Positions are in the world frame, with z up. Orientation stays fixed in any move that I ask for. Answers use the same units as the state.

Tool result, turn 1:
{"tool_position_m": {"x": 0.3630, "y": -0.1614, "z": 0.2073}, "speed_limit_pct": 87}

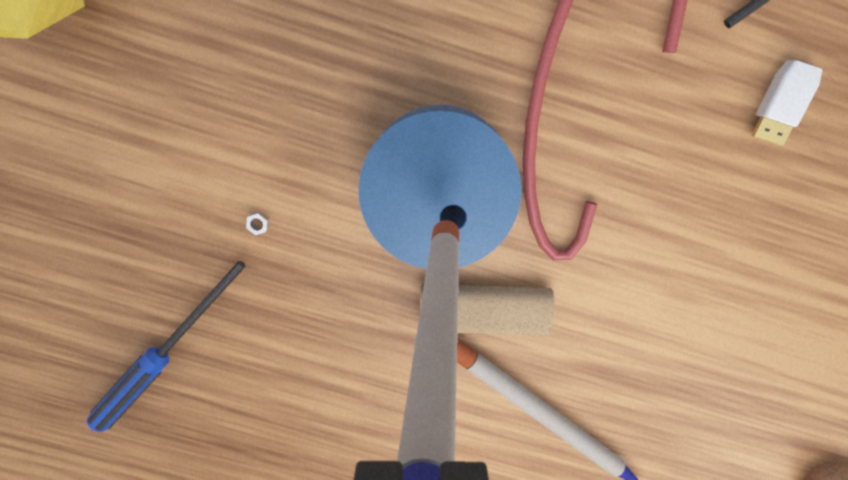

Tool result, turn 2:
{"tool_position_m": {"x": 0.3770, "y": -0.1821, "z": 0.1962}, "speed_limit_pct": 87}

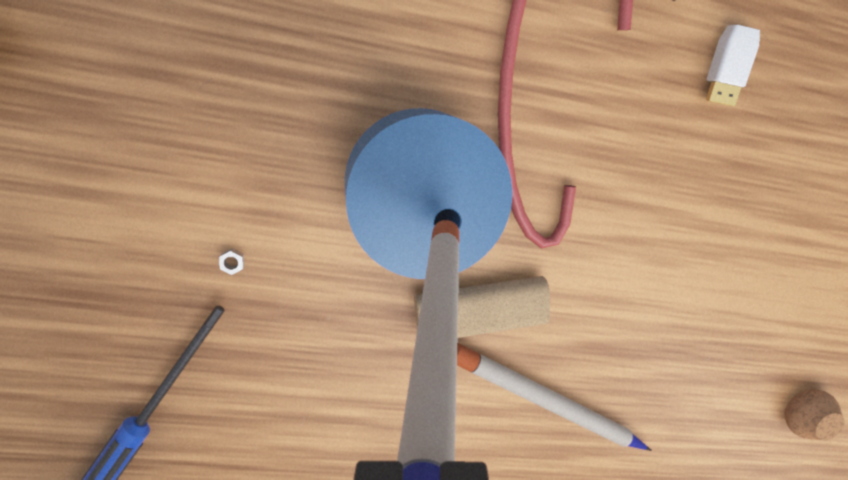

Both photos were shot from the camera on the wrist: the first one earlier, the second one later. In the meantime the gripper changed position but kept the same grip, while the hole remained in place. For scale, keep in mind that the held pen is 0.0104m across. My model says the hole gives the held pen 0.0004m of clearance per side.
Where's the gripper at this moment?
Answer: {"x": 0.3770, "y": -0.1821, "z": 0.1962}
